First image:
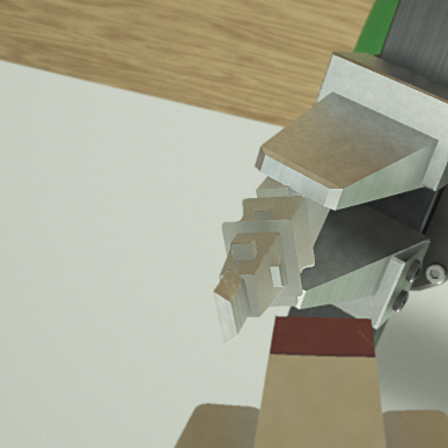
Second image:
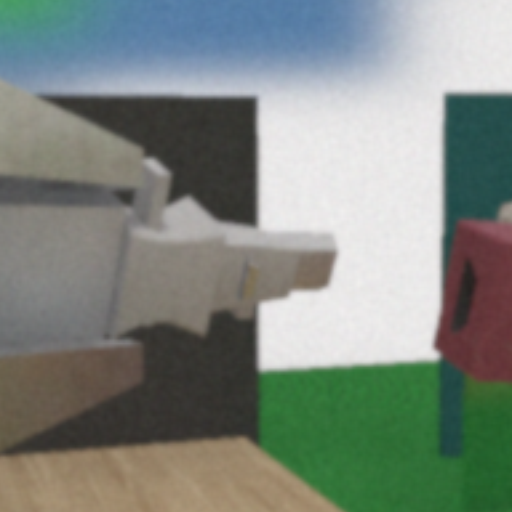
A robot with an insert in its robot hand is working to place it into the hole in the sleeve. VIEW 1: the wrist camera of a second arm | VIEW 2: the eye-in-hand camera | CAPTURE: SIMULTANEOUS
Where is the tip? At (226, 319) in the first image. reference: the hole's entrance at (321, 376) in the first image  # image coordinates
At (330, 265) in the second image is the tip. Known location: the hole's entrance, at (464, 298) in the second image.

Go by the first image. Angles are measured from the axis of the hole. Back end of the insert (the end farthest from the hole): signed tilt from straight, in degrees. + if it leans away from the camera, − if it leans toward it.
-2°
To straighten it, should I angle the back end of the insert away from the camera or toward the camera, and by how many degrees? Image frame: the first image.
Away from the camera, 2 degrees
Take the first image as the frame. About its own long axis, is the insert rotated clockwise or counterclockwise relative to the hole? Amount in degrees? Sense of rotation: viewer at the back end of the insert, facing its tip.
clockwise, 8°
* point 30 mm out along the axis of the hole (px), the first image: (324, 257)
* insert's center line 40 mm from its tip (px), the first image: (295, 205)
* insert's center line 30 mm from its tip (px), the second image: (78, 265)
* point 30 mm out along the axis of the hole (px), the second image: (192, 284)
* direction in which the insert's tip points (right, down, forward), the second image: [0.92, 0.00, 0.40]
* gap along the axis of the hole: 10.3 mm
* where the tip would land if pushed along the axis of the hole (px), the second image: (412, 270)
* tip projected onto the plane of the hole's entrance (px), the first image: (211, 368)
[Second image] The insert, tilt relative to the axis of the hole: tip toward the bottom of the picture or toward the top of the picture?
up
